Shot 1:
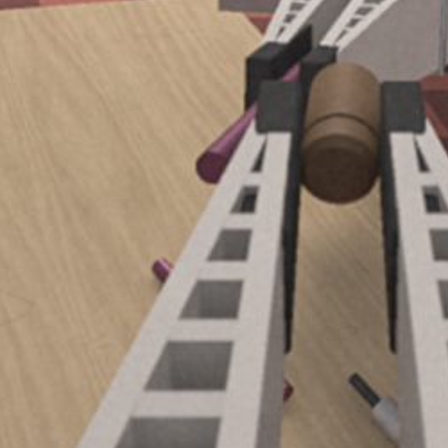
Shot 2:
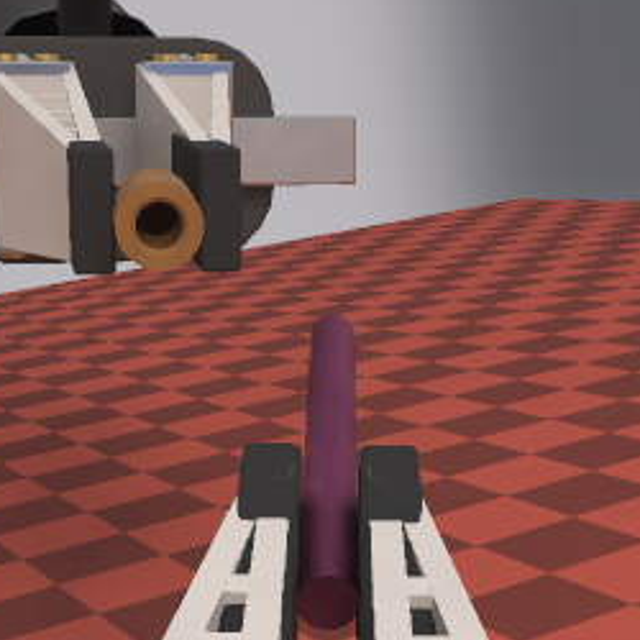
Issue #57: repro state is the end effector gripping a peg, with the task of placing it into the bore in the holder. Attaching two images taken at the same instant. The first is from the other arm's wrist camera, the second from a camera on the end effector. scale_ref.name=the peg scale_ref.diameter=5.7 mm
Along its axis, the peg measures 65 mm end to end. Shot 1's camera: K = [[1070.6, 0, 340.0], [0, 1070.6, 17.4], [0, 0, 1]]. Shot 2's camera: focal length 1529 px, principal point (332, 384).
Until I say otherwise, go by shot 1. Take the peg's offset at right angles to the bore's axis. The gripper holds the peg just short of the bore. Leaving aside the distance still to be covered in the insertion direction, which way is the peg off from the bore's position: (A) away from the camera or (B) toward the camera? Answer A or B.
A

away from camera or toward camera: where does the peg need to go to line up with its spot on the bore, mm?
toward camera, 18.5 mm
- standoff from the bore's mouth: 0.8 mm
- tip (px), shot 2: (332, 335)

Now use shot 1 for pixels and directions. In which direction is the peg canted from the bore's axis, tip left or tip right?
left

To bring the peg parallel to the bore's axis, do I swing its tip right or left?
right
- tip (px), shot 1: (211, 167)
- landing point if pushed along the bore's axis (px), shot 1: (210, 170)
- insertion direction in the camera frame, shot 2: [-0.15, -0.21, 0.97]

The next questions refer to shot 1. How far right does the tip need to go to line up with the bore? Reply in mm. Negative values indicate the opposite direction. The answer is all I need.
+18.1

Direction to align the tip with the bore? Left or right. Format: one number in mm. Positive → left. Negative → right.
-18.1
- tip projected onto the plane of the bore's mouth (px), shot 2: (331, 334)

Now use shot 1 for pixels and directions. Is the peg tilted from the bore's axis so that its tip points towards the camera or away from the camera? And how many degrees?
9 deg towards

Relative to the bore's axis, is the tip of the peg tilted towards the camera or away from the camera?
towards
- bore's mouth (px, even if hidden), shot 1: (346, 94)
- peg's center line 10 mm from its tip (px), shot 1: (230, 149)
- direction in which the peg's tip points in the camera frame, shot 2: [0.01, -0.40, 0.92]
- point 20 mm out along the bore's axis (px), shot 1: (351, 42)
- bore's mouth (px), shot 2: (159, 226)
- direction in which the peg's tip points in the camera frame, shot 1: [-0.20, 0.19, -0.96]
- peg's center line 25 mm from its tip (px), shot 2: (331, 417)
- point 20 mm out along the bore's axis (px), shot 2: (165, 246)

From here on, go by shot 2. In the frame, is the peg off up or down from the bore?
down

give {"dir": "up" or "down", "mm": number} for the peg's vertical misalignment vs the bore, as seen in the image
{"dir": "down", "mm": 14.2}
